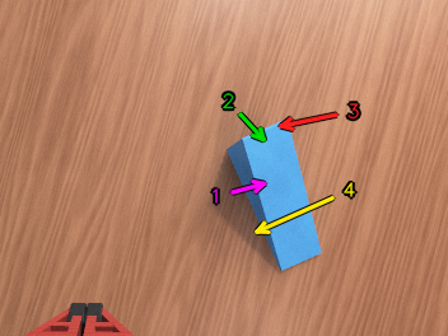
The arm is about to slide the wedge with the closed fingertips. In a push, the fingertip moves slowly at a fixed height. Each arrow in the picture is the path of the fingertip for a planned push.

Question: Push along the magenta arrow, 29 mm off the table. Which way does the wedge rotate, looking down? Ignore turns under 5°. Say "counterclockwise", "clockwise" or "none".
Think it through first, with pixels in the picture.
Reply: The push goes from (232, 192) to (264, 183).
In the picture, it goes mostly right.
The center of mass is at (271, 181). Projected to the push's height, it's at (277, 179).
The push's line passes through the center of mass.
Pushing right, through the center of mass, slides it with almost no turn.
Answer: none
